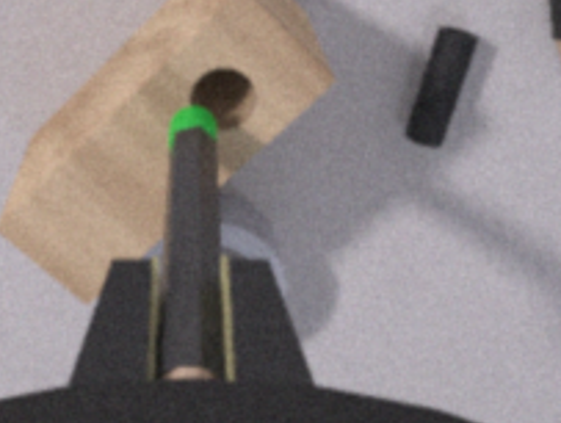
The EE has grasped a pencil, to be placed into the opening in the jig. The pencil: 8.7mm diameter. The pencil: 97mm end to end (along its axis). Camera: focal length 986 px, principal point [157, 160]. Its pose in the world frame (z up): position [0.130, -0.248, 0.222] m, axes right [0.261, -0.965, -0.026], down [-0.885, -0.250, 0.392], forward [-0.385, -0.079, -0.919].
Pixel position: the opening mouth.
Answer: [223, 99]

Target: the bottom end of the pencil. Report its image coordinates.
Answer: [193, 126]

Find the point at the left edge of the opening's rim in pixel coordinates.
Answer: [189, 101]

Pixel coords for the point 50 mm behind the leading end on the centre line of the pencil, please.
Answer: [191, 259]

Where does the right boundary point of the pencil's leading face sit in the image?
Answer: [211, 125]

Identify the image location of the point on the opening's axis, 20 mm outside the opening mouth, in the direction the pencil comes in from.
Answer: [227, 140]

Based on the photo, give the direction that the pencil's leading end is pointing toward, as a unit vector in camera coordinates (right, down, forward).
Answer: [0.04, -0.40, 0.91]

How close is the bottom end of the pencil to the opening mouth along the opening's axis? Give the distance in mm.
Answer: 1.4 mm

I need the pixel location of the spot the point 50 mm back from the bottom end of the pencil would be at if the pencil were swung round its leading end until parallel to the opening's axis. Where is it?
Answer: [195, 255]

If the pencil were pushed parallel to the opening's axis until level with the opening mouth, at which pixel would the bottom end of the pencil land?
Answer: [193, 123]

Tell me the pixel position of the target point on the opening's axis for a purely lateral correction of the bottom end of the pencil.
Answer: [223, 102]

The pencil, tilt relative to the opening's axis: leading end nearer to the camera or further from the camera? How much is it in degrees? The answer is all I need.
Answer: nearer, 1 degree

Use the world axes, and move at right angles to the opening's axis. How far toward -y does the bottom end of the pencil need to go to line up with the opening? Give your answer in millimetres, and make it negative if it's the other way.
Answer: 4.0

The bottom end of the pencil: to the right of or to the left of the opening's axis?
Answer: left

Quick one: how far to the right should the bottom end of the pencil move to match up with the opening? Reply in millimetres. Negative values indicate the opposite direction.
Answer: 5.8

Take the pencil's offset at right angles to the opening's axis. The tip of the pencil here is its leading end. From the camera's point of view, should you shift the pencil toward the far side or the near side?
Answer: The near side

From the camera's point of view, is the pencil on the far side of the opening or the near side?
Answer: The far side

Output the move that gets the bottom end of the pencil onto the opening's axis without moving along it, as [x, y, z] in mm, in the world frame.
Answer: [6.1, -4.0, 0.0]

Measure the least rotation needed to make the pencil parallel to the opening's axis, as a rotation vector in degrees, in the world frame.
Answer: [0, 1, 0]

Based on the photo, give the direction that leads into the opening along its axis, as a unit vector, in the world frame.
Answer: [0.00, 0.00, -1.00]

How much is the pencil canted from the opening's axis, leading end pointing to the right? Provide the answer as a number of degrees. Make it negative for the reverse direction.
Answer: 1

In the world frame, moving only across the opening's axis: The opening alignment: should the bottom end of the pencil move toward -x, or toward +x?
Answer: +x
